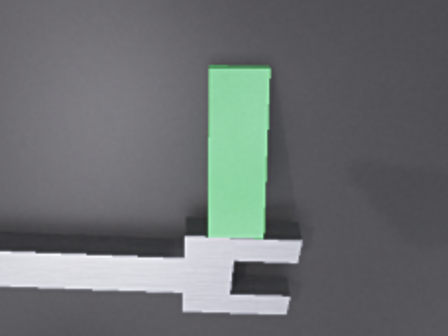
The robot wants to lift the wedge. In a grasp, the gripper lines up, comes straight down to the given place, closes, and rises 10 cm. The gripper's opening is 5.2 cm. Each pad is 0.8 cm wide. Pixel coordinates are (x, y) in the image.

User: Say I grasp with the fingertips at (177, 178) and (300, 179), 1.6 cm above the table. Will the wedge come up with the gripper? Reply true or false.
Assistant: true
